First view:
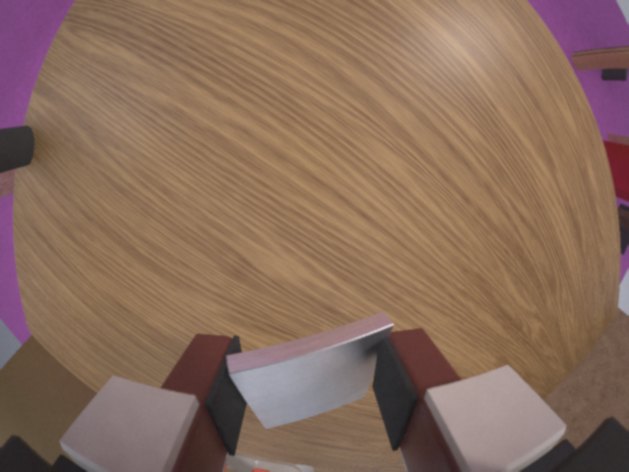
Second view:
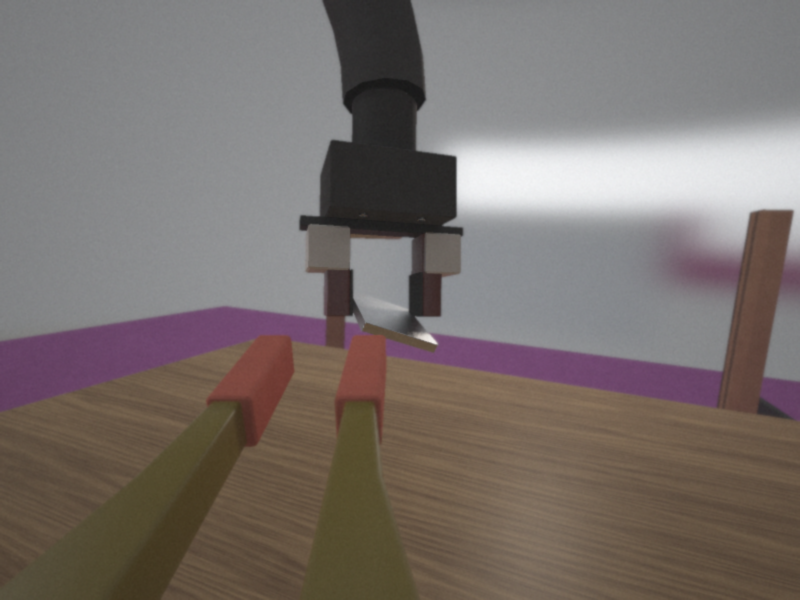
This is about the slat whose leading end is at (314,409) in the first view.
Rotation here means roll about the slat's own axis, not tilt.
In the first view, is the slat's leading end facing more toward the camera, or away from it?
Away
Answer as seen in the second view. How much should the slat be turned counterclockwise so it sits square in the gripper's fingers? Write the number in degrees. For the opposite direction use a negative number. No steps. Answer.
18.0
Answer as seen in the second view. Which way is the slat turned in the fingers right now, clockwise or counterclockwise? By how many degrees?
Clockwise, 18.0 deg
